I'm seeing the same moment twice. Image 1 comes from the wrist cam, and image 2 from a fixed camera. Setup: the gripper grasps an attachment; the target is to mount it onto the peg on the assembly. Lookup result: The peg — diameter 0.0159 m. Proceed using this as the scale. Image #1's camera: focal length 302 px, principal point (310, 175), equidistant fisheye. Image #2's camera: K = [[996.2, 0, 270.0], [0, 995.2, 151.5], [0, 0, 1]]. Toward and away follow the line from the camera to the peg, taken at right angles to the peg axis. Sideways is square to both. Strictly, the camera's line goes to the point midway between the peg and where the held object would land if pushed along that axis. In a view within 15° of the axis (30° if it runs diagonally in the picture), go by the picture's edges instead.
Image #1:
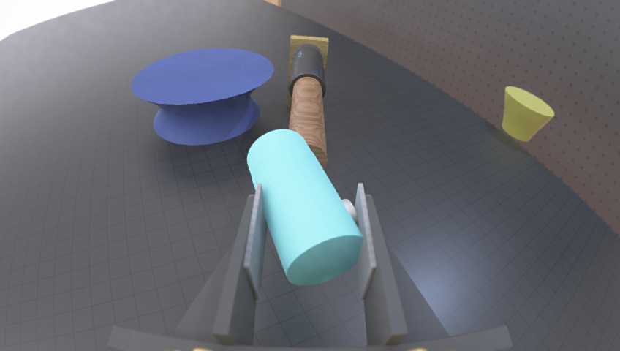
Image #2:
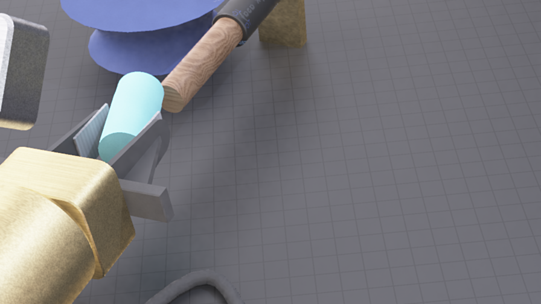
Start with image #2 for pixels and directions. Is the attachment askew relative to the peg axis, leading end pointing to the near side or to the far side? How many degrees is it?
13° to the far side
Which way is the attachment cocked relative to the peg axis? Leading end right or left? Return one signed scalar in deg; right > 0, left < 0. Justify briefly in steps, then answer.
Leading end at (140, 90)
30 mm back along its center line: (129, 130)
If it were straight, that would be at (107, 127)
The difference has a component of 18.7 px right
At about 2.23 px/mm, that's 18.7 / 2.23 = 8.4 mm
Its back end leans asin(8.4 / 30) = 16° that way, so its leading end points left
Answer: -16
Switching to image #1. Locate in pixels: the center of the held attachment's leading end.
(277, 155)
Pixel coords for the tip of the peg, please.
(306, 161)
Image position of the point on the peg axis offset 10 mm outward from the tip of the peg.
(306, 178)
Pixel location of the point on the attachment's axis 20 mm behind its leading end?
(295, 194)
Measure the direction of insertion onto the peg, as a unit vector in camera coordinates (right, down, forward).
[0.00, -0.66, 0.75]
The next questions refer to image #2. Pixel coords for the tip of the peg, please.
(169, 99)
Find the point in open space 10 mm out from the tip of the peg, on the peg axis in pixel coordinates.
(158, 110)
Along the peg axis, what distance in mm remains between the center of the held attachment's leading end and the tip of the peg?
6.3 mm
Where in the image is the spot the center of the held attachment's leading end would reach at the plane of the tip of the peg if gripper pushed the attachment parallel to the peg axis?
(147, 83)
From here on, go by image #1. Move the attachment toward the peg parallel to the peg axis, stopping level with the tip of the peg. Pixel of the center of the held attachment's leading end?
(278, 144)
